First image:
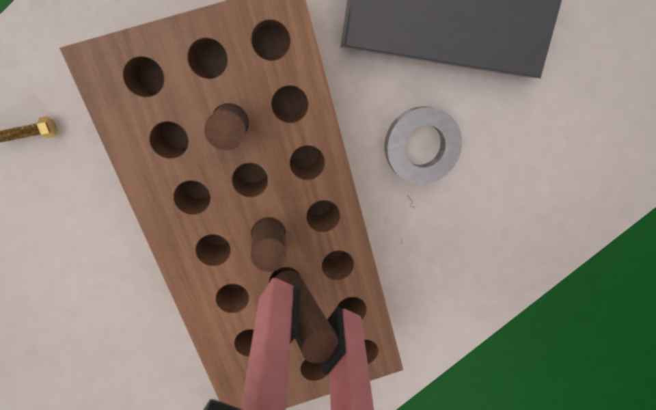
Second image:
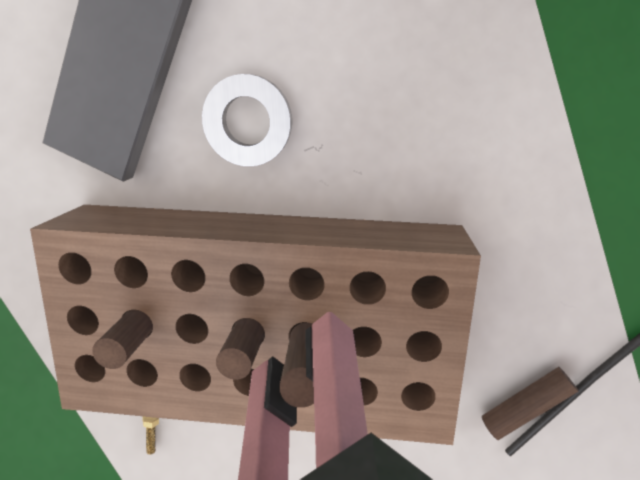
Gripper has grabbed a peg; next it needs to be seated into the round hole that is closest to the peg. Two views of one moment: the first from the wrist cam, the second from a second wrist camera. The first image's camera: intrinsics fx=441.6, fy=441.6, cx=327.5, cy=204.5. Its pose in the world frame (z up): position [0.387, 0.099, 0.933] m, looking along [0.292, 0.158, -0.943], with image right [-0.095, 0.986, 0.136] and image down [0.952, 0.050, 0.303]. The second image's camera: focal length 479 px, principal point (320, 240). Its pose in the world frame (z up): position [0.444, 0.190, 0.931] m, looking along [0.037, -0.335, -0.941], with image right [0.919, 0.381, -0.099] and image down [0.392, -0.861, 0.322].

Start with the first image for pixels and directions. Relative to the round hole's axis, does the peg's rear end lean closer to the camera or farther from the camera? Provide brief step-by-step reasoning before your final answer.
Tip at (287, 284)
30 mm back along its center line: (314, 335)
If it were straight, that would be at (292, 335)
The difference has a component of 3.8 px farther from the camera
At about 3.1 px/mm, that's 3.8 / 3.1 = 1.2 mm
Its rear end leans asin(1.2 / 30) = 2° that way, so its tip points closer to the camera
Answer: farther
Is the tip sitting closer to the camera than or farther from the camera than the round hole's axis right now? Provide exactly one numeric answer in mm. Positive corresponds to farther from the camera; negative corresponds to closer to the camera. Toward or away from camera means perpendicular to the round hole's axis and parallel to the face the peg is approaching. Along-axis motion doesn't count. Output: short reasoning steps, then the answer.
The first image: tip at (287, 284), round hole at (285, 281)
The second image: tip at (306, 338), round hole at (305, 337)
Let g be the gap along the axis, d the offset away from the first image's camera, and s the offset to the right in the first image
s ≈ 0.6 mm
In the first image it looks 0.9 mm out along the axis: 0.46 g + 0.89 d = 0.9
In the second image it looks 0.4 mm across the axis (right is positive): 1.0 d + 0.01 s = 0.4
Solving: g = 1.2 mm, d = 0.4 mm
Answer: 0.4
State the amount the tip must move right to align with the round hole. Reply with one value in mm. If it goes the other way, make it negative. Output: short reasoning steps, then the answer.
Tip at (287, 284), round hole at (285, 281)
Gap along the axis ≈ 1.2 mm
Pushed straight in, it lands at (287, 282)
Its miss has a component of 1.7 px right
Scale that way ≈ 2.95 px/mm
Offset = 1.7 / 2.95 = 0.6 mm
Answer: -0.6
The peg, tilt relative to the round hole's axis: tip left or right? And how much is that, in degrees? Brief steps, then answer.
Tip at (287, 284)
30 mm back along its center line: (314, 335)
If it were straight, that would be at (292, 335)
The difference has a component of 21.9 px right
At about 3.63 px/mm, that's 21.9 / 3.63 = 6.0 mm
Its rear end leans asin(6.0 / 30) = 12° that way, so its tip points left
Answer: left, 12°
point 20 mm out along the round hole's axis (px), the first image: (288, 313)
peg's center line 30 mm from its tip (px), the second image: (302, 378)
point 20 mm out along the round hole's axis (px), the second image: (296, 374)
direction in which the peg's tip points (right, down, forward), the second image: [0.01, -0.14, 0.99]
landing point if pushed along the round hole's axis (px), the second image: (306, 336)
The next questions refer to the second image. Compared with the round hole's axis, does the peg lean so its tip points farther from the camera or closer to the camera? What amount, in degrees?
farther, 12°
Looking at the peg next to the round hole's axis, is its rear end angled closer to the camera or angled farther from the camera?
closer
